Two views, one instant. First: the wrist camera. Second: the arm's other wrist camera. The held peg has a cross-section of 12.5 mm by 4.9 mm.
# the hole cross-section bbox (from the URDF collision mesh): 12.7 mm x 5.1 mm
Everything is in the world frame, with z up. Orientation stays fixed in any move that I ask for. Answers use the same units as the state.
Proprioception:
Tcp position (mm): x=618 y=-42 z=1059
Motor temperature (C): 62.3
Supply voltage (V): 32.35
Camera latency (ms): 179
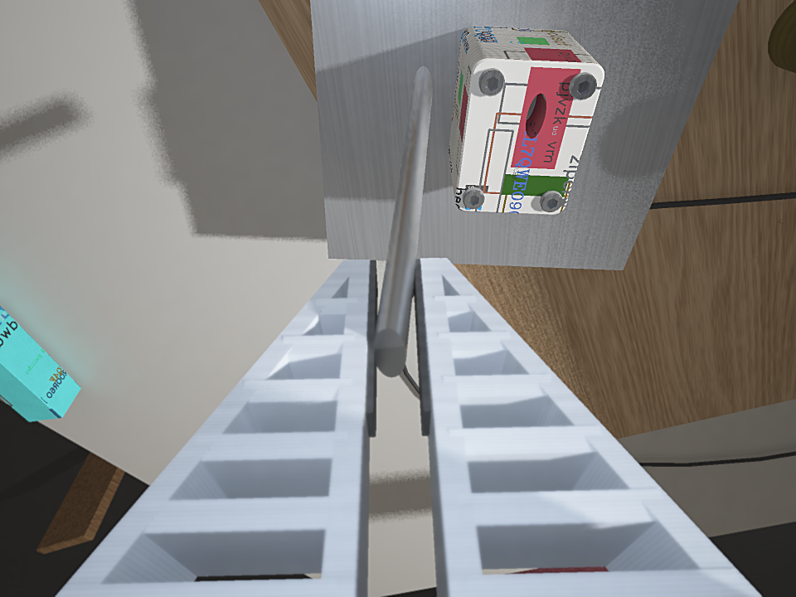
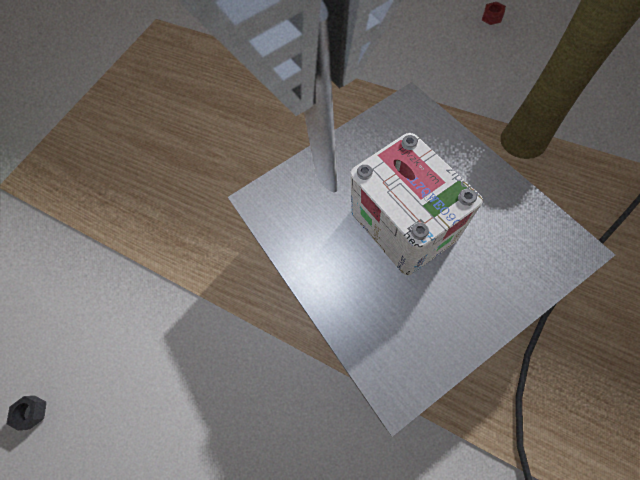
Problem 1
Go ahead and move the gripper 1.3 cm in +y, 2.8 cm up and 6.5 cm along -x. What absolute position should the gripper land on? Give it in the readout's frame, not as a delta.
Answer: x=553 y=-29 z=1087
